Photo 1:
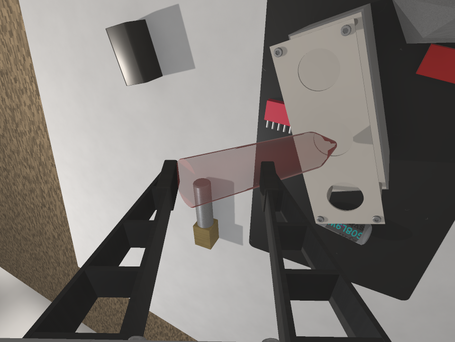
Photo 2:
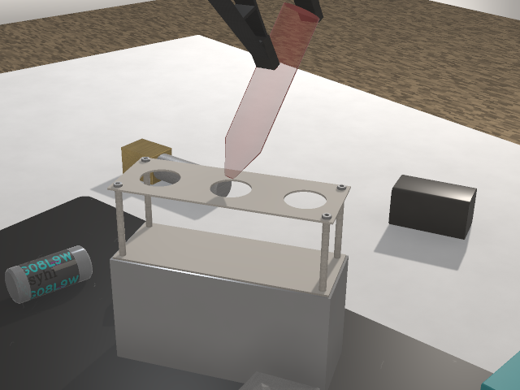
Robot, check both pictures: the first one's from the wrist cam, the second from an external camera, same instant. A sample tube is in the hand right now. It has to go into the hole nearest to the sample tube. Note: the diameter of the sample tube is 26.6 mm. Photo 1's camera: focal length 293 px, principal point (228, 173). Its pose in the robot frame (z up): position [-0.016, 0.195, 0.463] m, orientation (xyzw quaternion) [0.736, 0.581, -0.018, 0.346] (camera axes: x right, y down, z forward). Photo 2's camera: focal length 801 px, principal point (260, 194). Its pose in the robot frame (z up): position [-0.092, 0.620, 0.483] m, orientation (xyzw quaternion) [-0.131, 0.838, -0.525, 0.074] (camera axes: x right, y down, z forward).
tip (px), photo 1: (333, 144)
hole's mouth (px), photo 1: (332, 139)
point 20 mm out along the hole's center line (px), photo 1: (328, 150)
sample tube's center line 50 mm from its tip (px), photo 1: (285, 157)
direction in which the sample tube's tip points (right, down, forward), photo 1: [0.82, -0.22, 0.53]
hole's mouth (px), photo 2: (230, 188)
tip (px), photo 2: (229, 177)
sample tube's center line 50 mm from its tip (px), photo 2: (258, 110)
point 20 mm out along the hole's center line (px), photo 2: (230, 161)
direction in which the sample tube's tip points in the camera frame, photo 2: [-0.40, 0.91, 0.08]
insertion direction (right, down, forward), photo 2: [-0.01, 0.90, 0.44]
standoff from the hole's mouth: 9.0 mm
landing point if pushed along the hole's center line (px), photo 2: (229, 189)
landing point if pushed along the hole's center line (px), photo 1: (335, 139)
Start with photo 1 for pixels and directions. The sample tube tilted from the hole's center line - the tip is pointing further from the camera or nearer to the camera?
further
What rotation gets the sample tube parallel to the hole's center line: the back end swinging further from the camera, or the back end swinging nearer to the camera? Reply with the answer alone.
further
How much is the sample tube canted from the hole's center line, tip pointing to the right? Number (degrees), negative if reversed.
30.5
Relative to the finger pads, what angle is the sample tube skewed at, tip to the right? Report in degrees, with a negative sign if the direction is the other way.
54.4
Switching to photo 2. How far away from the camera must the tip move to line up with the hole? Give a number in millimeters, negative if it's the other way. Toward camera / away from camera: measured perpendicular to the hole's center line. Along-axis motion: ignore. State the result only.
1.3
